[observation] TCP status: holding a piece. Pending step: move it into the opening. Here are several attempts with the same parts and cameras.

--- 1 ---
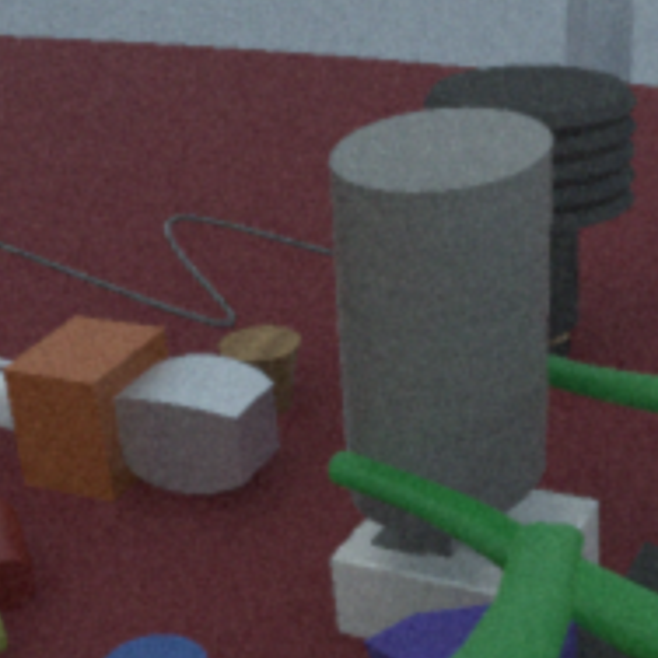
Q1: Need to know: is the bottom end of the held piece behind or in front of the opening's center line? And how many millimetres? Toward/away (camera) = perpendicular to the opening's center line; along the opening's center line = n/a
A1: In front, 2.7 mm
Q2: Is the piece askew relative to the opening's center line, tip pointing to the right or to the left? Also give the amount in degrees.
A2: Left, 1 degree
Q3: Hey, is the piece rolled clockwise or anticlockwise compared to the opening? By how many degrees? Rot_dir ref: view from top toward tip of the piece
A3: Clockwise, 2 degrees

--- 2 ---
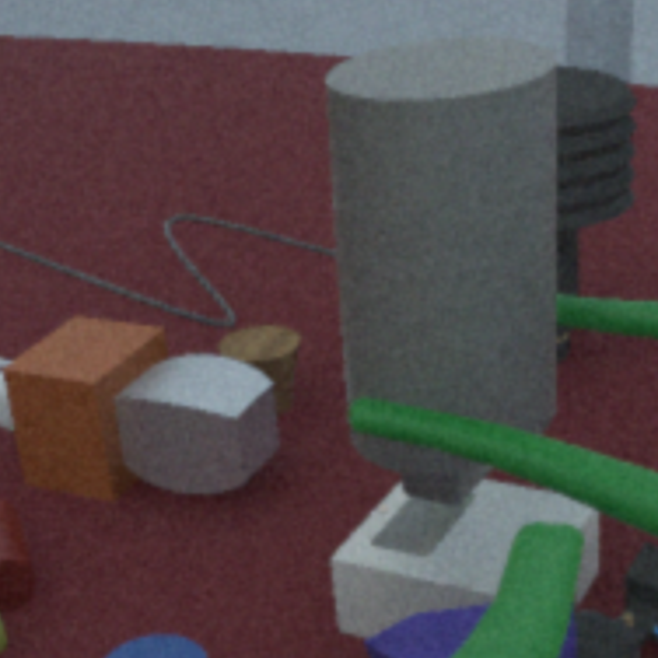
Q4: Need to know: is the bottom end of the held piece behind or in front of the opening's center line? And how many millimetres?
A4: In front, 9.6 mm
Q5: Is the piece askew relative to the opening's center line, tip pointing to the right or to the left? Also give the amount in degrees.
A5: 0 degrees
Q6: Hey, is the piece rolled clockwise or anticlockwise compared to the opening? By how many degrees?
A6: Clockwise, 2 degrees

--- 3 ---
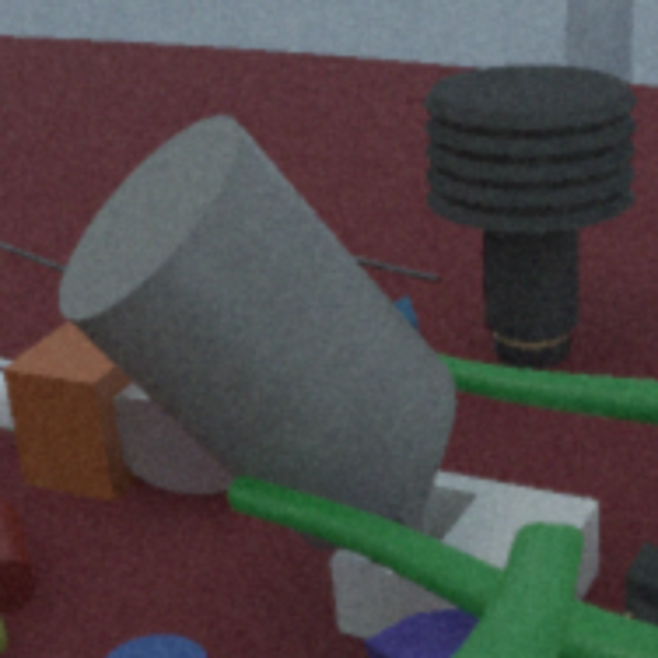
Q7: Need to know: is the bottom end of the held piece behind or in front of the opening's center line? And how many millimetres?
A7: In front, 4.5 mm
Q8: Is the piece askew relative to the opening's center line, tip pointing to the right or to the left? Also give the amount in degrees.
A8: Right, 32 degrees
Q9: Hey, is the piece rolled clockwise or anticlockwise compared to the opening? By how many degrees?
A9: 0 degrees

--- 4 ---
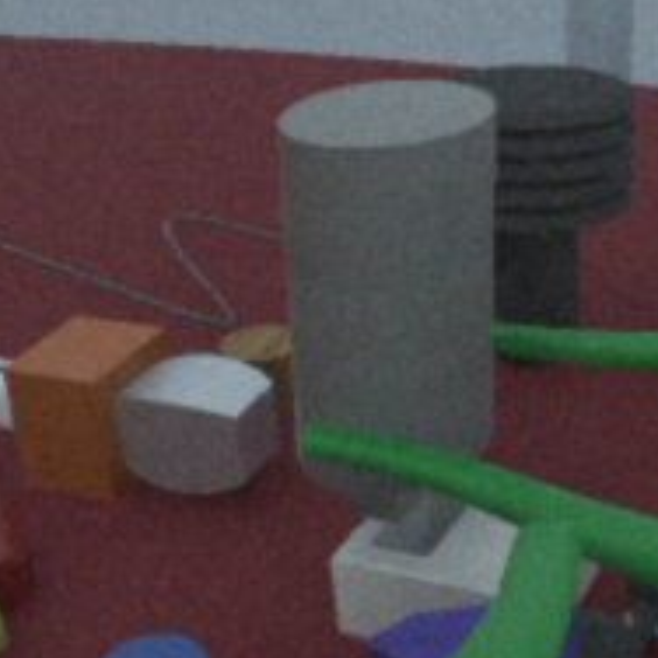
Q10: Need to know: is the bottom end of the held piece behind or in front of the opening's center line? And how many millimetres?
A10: Behind, 3.1 mm
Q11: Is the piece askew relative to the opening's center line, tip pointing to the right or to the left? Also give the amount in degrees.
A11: Left, 2 degrees
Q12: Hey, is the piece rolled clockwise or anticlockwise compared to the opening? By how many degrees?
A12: 0 degrees

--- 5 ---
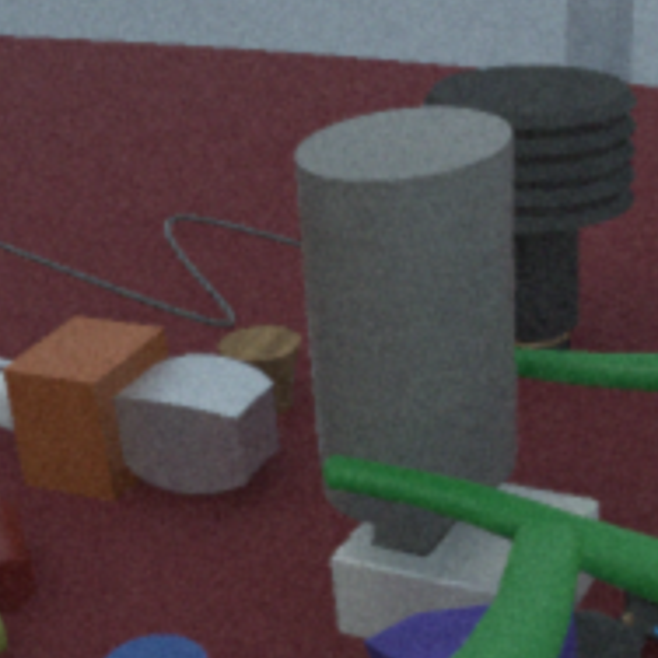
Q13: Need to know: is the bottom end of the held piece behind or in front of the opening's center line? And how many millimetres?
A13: 0.0 mm
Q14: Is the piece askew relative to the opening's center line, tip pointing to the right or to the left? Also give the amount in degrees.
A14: 0 degrees
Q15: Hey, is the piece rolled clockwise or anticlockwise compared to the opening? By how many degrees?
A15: 0 degrees

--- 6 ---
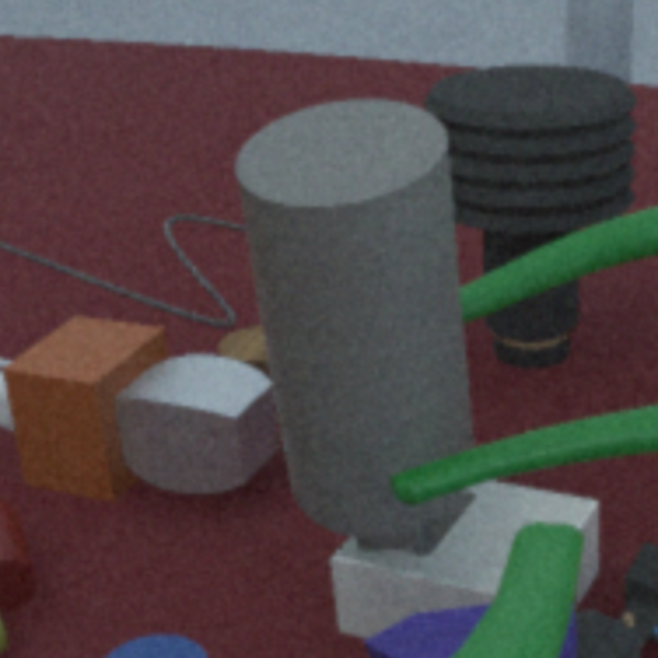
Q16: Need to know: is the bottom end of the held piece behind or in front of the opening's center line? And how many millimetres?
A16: In front, 1.2 mm
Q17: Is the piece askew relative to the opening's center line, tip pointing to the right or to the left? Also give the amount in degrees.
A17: Right, 3 degrees
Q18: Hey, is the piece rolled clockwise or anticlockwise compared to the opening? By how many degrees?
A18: Anticlockwise, 24 degrees

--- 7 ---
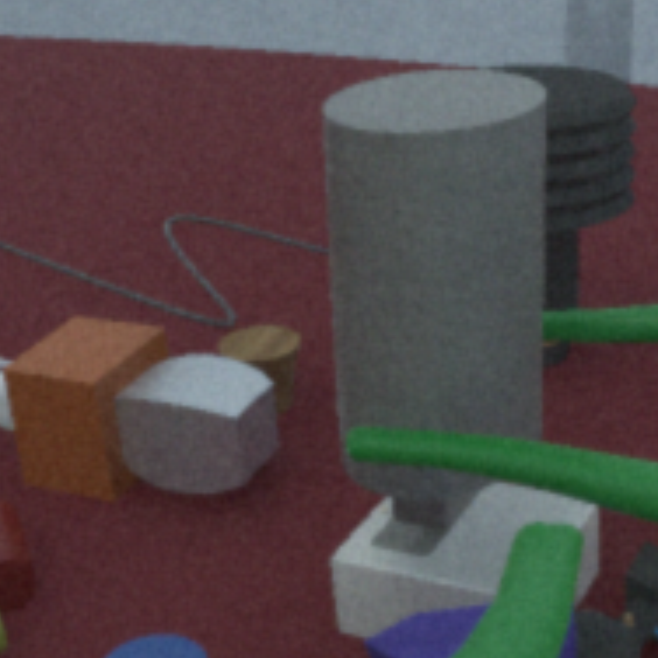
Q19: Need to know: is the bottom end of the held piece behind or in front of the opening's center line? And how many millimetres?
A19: In front, 8.1 mm
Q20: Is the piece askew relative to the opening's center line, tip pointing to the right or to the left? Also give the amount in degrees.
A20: Left, 1 degree
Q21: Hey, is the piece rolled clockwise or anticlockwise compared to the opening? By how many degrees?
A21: Anticlockwise, 1 degree
